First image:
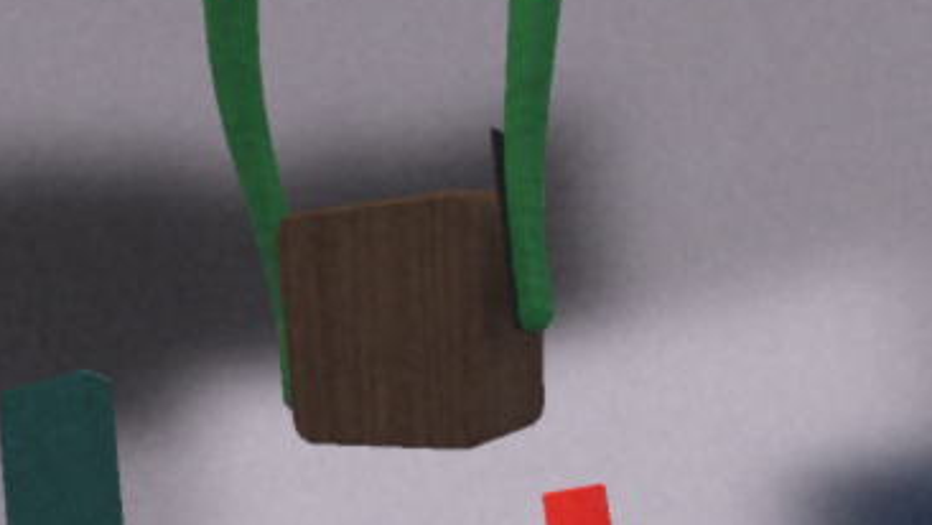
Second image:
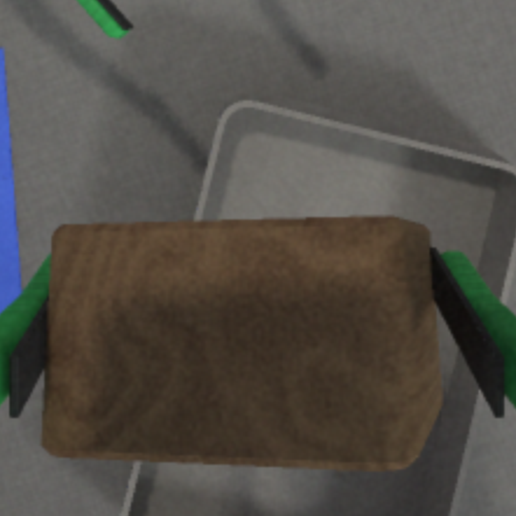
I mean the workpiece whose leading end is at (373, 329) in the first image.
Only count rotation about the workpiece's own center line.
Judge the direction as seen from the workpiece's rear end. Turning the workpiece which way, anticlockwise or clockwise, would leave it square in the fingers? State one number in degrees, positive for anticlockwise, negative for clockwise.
-15
